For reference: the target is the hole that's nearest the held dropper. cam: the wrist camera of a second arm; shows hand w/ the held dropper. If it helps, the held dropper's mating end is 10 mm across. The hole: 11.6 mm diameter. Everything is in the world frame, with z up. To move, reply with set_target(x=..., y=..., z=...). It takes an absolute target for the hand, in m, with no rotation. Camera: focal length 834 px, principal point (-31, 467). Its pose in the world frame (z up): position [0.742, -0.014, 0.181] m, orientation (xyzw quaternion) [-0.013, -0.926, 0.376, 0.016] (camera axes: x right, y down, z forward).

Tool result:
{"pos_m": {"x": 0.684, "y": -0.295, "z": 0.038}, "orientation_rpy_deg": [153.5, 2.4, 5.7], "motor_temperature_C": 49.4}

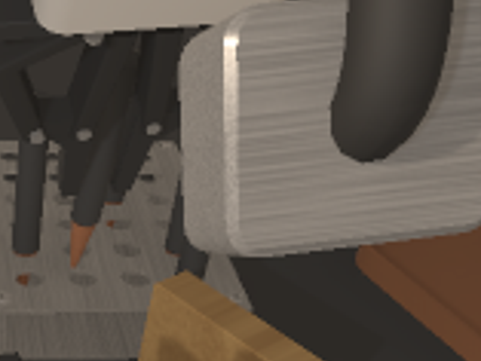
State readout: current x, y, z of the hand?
{"x": 0.684, "y": -0.295, "z": 0.038}
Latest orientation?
[153.5, 2.4, 5.7]
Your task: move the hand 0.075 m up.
set_target(x=0.684, y=-0.295, z=0.113)
